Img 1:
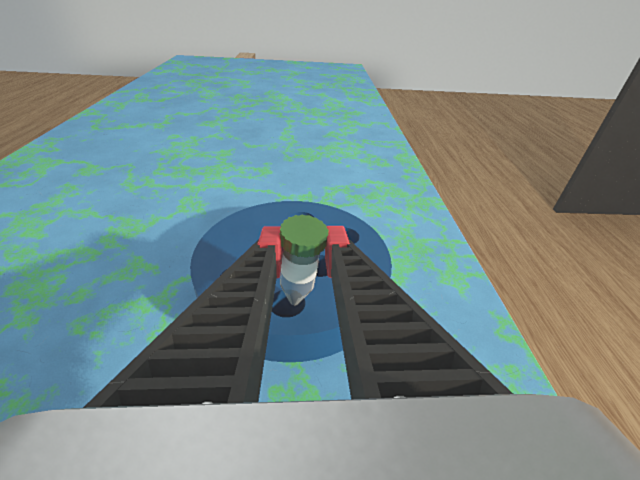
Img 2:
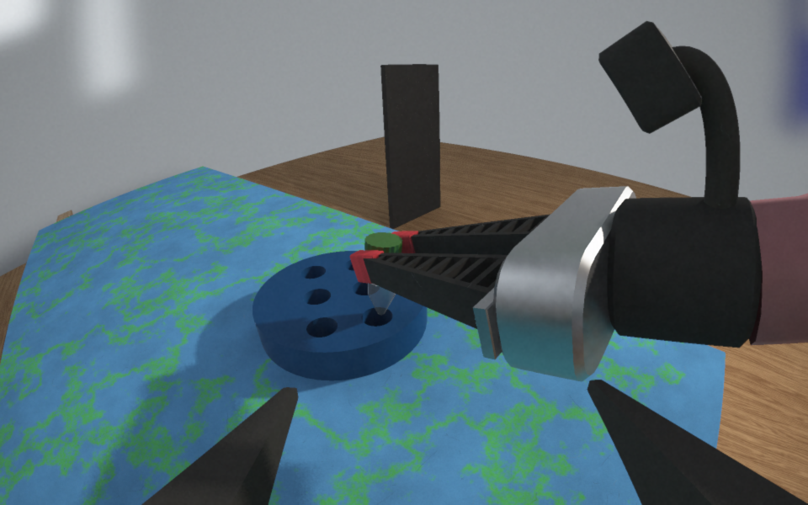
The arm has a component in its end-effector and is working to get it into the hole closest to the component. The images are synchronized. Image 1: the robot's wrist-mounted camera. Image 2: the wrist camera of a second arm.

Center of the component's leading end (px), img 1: [294, 302]
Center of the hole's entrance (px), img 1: [287, 302]
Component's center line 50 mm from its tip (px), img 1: [303, 241]
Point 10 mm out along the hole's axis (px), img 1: [286, 291]
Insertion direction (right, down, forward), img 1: [-0.05, 0.78, 0.62]
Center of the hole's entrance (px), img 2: [377, 316]
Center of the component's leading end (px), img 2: [380, 313]
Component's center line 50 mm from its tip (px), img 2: [383, 250]
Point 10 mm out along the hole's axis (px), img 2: [375, 305]
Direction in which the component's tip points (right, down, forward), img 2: [-0.06, 0.89, 0.45]
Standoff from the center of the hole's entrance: 0.4 mm
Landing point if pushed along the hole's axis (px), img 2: [381, 313]
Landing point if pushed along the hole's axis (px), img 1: [294, 302]

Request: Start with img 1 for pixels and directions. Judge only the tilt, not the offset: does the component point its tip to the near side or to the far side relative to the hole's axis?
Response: Far side

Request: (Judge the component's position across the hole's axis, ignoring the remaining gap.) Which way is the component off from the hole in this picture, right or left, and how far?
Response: Right, 4.3 mm

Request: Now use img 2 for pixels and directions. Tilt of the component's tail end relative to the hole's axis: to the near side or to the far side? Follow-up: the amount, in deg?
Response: Far side, 1°

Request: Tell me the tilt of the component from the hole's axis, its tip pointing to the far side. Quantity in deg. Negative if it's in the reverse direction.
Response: -1
